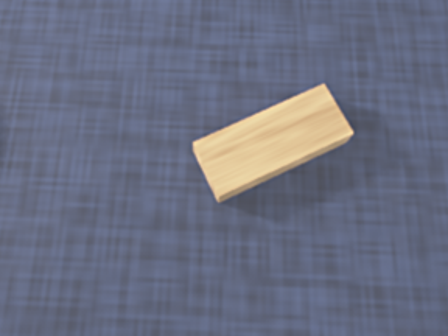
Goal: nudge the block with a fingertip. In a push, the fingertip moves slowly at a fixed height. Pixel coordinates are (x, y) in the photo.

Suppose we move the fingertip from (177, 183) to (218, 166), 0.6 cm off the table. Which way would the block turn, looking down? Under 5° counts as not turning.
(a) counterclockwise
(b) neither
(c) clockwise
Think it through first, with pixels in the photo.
In the photo, it goes mostly right.
The center of mass is at (271, 142).
The push's line passes through the center of mass.
Pushing right, through the center of mass, slides it with almost no turn.
Answer: b
